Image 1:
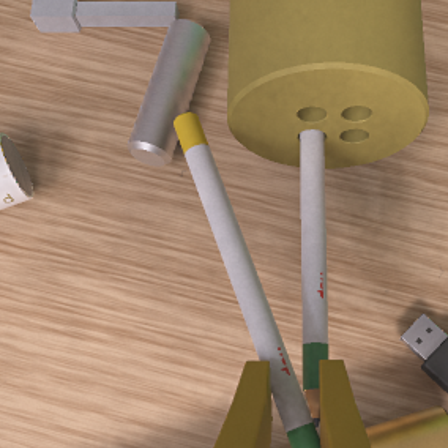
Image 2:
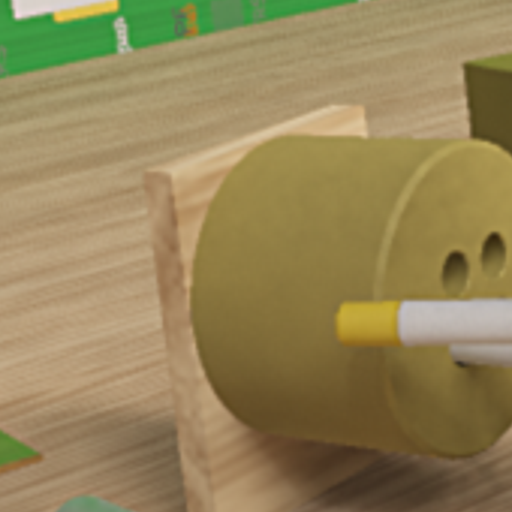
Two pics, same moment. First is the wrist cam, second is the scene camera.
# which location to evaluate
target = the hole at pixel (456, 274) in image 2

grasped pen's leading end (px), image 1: [184, 118]
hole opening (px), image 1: [312, 115]
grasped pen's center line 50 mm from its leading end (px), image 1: [238, 263]
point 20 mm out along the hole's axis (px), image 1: [312, 174]
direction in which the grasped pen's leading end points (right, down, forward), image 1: [-0.35, -0.90, 0.27]
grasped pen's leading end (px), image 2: [340, 324]
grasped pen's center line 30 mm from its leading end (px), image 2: [500, 322]
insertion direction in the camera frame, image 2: [-0.80, 0.01, 0.61]
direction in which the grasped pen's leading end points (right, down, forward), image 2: [-0.95, 0.05, 0.29]
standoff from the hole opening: 1.2 mm
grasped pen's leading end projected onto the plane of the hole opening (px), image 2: [335, 323]
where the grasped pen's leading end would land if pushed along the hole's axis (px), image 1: [185, 114]
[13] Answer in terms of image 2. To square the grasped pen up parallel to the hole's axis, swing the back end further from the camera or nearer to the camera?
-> nearer
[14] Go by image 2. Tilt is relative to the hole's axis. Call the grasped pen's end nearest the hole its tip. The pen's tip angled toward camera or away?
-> toward
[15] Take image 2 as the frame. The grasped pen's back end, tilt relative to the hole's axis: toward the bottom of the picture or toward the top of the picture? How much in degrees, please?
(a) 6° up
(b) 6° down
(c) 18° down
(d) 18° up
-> a
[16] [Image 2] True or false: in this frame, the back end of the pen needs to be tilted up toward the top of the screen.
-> False
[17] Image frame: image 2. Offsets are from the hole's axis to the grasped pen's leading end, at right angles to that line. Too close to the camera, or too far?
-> Too close.
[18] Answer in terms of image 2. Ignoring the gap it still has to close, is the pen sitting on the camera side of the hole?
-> Yes
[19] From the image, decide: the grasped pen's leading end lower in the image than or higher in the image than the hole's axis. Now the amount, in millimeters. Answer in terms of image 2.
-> lower, 11.2 mm
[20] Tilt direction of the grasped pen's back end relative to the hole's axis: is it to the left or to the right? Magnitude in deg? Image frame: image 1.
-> right, 20°
